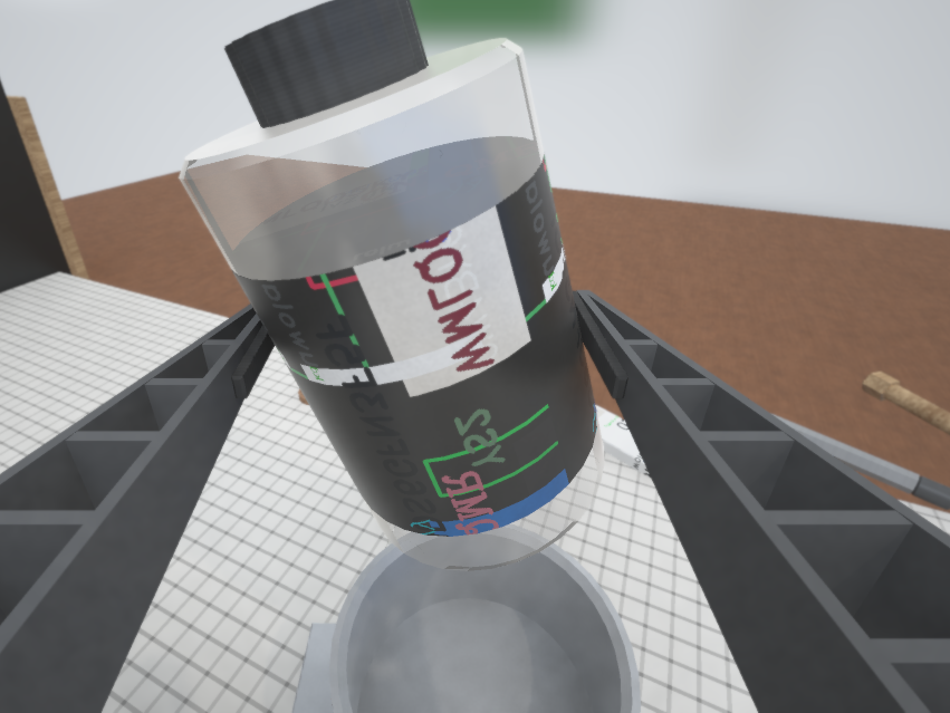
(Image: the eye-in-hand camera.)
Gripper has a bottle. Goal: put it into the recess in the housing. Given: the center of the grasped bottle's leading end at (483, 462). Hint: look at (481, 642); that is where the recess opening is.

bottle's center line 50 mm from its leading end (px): (420, 296)
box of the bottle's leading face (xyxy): [381, 389, 595, 566]
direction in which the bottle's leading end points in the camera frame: [0.31, 0.82, 0.48]
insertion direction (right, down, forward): [0.00, 0.88, 0.47]
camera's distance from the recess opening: 14.9 cm
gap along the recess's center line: 37.4 mm
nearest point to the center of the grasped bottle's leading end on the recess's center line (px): (489, 542)
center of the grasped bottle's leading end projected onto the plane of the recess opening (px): (476, 559)
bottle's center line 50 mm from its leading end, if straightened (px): (495, 282)
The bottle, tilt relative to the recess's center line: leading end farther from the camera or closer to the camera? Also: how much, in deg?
farther, 5 degrees
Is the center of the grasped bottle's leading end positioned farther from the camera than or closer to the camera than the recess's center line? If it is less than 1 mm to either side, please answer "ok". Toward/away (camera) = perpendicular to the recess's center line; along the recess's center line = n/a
farther
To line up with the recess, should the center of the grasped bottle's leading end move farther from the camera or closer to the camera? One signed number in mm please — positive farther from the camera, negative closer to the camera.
-22.7
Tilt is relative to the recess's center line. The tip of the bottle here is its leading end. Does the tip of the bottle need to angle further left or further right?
Further left
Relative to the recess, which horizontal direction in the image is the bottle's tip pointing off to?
Right
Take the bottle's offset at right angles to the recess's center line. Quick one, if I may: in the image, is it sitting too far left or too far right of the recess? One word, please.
left
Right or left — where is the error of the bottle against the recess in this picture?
Left
